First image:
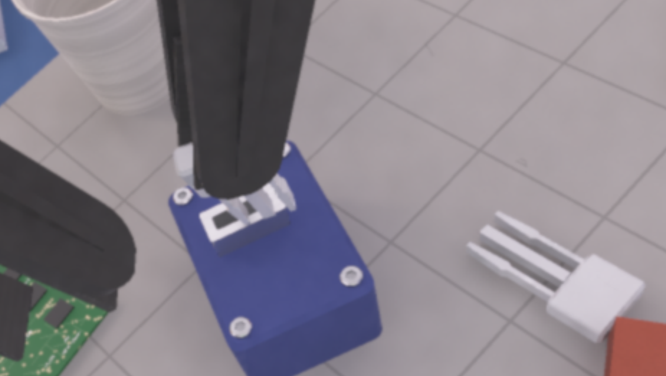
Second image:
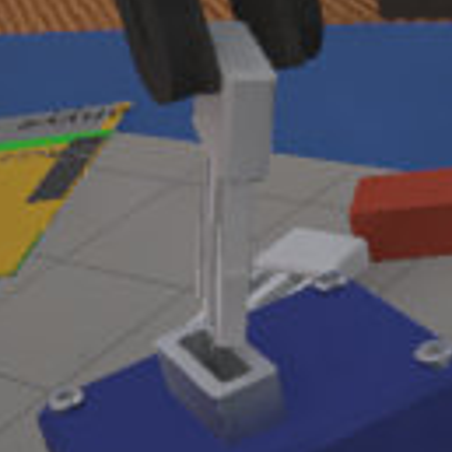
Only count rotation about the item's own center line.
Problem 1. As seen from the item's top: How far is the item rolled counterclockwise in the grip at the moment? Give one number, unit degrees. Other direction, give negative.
-12

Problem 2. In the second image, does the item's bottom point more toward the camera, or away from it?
Away
